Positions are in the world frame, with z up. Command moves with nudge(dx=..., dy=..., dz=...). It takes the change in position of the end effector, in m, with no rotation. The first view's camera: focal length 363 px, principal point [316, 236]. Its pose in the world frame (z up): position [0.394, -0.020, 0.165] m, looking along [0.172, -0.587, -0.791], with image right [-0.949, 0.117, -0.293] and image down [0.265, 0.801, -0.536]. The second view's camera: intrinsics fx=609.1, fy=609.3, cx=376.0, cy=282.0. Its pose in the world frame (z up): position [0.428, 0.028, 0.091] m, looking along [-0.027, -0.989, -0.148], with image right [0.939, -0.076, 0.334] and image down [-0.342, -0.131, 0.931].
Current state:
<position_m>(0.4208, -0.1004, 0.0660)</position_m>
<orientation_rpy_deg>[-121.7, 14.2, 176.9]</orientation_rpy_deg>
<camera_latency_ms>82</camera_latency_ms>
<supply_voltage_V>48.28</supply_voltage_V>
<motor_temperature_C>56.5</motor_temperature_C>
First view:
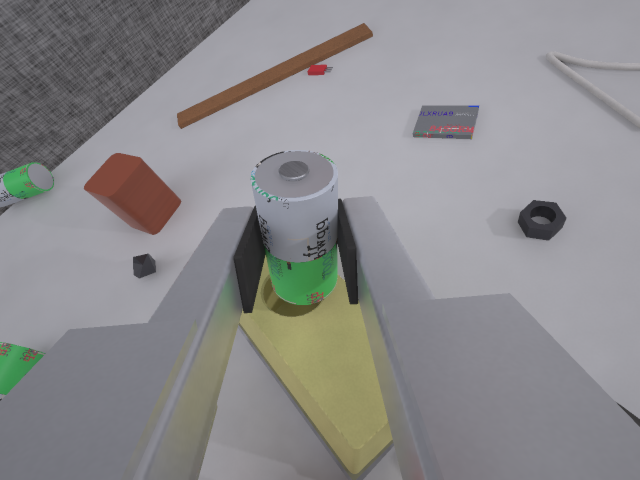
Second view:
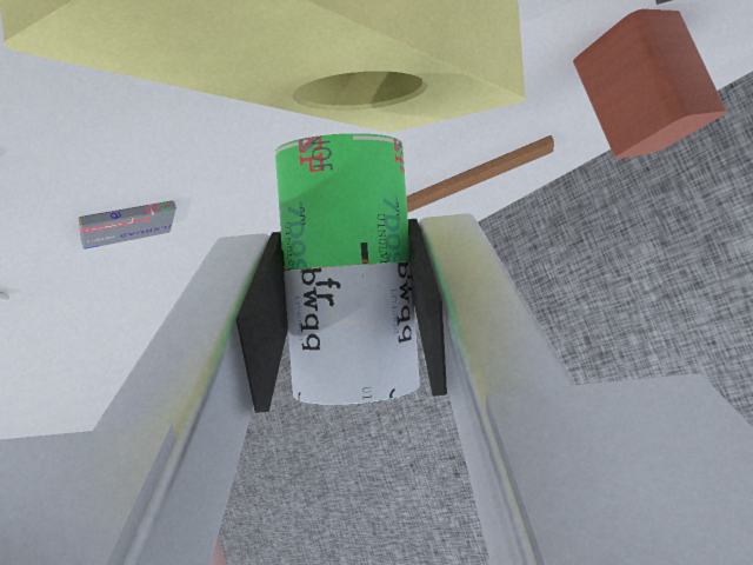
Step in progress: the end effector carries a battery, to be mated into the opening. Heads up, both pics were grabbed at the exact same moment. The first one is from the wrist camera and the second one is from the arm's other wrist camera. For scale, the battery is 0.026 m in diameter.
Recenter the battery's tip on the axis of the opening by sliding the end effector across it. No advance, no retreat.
nudge(dx=0.0050, dy=-0.0044, dz=0.0006)
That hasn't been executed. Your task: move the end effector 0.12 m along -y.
nudge(dx=0.0000, dy=-0.1200, dz=0.0000)
